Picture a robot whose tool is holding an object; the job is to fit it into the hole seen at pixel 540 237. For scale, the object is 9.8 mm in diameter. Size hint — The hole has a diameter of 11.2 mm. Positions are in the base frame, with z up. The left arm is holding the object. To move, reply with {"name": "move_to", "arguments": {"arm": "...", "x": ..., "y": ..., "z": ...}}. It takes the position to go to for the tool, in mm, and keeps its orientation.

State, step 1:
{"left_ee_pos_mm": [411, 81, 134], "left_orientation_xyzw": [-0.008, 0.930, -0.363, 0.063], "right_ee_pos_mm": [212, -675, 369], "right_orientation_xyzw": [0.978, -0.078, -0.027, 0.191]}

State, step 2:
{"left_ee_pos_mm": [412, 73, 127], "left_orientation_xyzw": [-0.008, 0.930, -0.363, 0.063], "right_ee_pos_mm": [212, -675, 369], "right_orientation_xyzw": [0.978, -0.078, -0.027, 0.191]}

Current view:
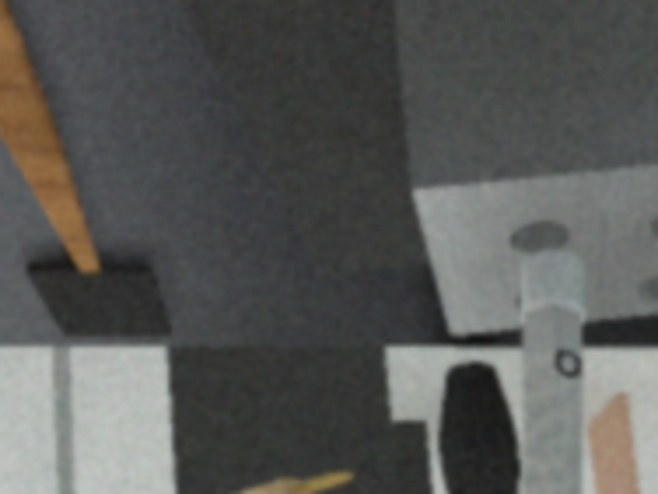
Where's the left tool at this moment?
[412, 73, 127]
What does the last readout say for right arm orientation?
[0.978, -0.078, -0.027, 0.191]
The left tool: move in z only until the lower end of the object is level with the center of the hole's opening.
{"name": "move_to", "arguments": {"arm": "left", "x": 412, "y": 73, "z": 111}}
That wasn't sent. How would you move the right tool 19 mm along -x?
{"name": "move_to", "arguments": {"arm": "right", "x": 193, "y": -675, "z": 369}}
